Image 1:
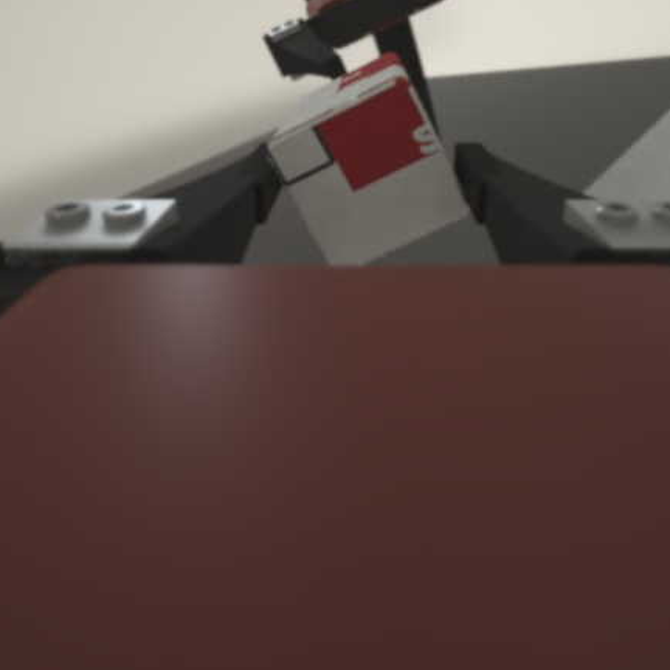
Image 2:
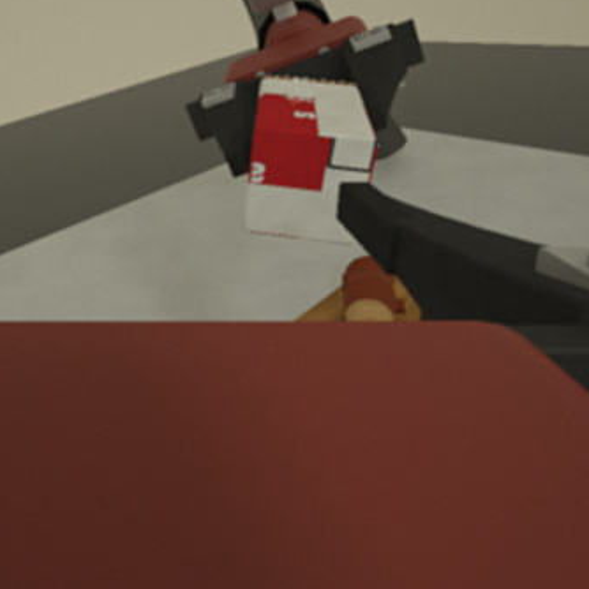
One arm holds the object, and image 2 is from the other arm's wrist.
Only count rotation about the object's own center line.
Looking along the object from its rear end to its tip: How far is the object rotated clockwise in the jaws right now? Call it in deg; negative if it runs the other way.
-27
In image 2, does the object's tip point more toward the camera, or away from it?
Toward
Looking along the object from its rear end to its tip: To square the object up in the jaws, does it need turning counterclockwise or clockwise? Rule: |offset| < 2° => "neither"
Clockwise
